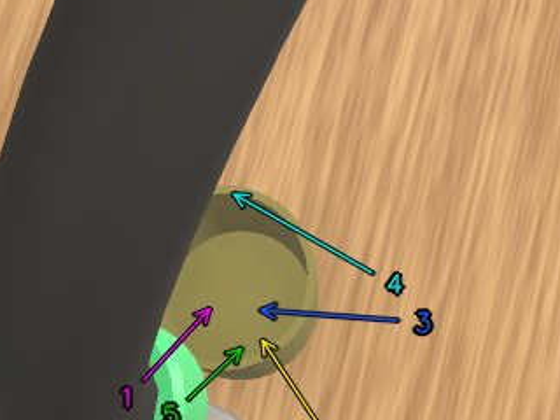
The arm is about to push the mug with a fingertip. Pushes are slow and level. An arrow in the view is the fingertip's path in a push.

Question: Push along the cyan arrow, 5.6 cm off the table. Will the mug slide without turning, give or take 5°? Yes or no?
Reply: No
